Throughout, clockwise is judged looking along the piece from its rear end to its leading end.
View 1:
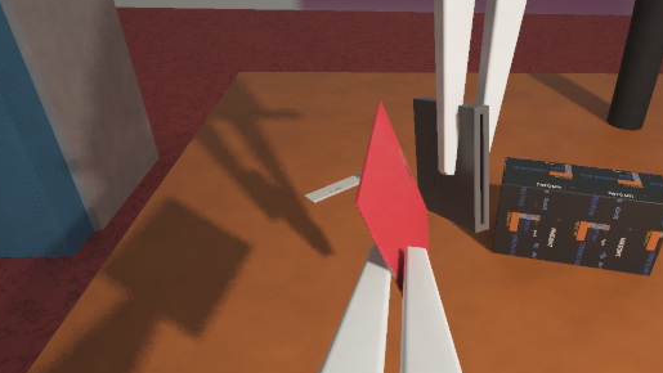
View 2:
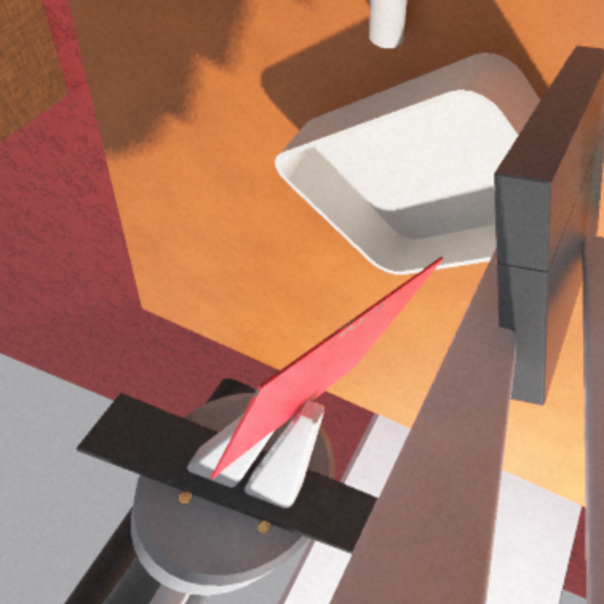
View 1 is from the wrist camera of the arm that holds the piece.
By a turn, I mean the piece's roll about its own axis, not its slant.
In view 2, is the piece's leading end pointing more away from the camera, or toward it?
toward
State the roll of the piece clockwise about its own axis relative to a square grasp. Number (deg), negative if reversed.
-24.6
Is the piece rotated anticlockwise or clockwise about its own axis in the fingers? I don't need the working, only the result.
anticlockwise
